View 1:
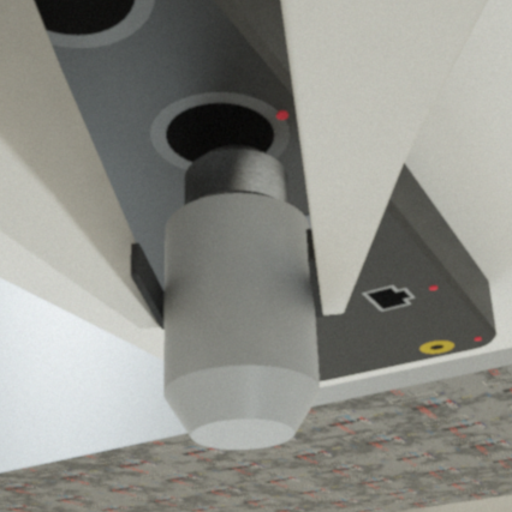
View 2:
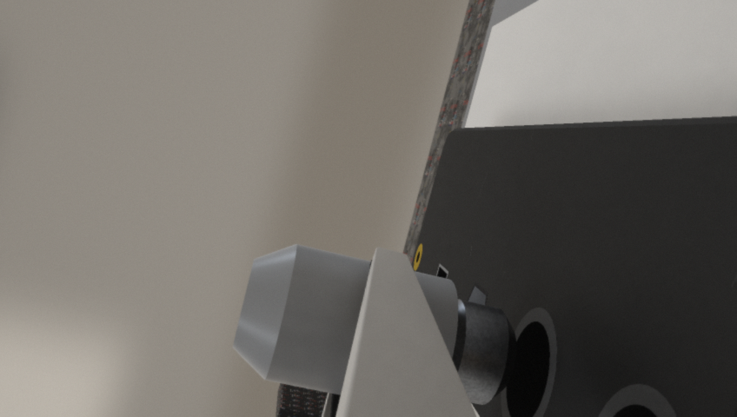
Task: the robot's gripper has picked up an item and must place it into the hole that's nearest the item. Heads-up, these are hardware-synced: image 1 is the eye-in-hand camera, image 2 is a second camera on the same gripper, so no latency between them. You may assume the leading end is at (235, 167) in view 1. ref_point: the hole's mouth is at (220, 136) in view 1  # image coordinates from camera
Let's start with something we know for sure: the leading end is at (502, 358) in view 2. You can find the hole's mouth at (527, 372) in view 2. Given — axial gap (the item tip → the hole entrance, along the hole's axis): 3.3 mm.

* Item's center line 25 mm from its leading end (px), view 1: (239, 288)
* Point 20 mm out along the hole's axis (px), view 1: (222, 234)
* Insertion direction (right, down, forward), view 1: [-0.05, -0.93, 0.37]
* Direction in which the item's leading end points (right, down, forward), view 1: [-0.05, -0.92, 0.39]
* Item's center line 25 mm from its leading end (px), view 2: (380, 332)
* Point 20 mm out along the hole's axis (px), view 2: (426, 349)
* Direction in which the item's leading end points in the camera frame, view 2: [0.96, 0.23, 0.15]
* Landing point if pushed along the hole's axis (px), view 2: (518, 362)
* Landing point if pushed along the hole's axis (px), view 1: (235, 152)

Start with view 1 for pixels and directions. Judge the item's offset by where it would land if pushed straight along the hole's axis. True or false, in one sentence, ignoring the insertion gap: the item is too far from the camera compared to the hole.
True, it is too far from the camera.

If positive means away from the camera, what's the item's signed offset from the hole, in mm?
+5 mm

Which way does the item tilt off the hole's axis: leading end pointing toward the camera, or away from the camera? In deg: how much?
Away, 1 deg

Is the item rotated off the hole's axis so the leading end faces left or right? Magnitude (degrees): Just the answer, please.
0 deg
